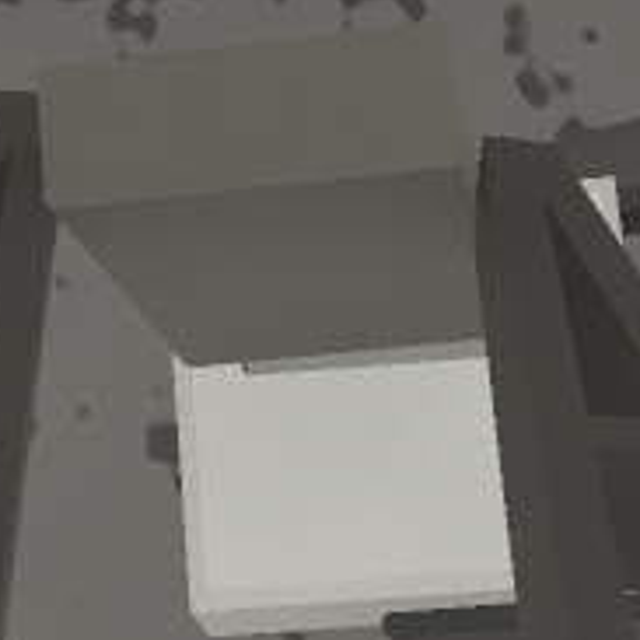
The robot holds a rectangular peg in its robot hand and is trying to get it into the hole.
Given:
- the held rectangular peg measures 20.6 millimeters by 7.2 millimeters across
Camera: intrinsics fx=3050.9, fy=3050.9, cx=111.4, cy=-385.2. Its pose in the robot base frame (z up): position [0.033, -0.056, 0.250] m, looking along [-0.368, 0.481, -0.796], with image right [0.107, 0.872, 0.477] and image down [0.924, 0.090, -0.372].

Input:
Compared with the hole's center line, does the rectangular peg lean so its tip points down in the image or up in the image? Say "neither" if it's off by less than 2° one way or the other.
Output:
neither

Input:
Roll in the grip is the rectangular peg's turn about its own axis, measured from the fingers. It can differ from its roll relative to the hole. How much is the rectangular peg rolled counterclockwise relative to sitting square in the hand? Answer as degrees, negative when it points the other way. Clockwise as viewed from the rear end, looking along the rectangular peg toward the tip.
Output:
9.6

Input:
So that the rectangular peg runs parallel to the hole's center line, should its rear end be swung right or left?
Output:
right

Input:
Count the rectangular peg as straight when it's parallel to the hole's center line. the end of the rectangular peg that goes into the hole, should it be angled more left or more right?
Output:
left

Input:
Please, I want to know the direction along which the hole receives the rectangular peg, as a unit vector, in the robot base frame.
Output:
[0.00, 0.54, -0.84]

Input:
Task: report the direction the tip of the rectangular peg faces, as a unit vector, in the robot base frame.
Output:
[0.03, 0.61, -0.79]

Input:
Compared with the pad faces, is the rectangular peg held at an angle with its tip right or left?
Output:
right

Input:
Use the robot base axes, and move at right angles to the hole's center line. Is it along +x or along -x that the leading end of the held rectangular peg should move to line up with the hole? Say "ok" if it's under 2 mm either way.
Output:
ok

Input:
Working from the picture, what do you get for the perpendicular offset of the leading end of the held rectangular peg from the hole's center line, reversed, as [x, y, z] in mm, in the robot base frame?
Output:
[-0.2, 3.1, 2.0]

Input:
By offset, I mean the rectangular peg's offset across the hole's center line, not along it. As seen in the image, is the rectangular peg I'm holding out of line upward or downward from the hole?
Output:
downward

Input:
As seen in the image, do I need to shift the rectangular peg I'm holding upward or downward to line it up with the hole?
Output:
upward
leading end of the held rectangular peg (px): [337, 296]
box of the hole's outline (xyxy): [232, 239, 553, 376]
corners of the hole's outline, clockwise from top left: [232, 263], [540, 239], [553, 352], [241, 376]
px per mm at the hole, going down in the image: 15.1
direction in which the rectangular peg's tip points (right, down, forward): [0.16, 0.38, 0.91]
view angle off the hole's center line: 8.5°

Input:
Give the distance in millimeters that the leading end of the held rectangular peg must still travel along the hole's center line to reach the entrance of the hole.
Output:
Hard to tell from nearly end-on: probably 0 to 16 mm. A look from the side would help.
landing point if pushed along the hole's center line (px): [338, 317]
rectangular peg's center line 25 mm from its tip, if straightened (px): [337, 227]
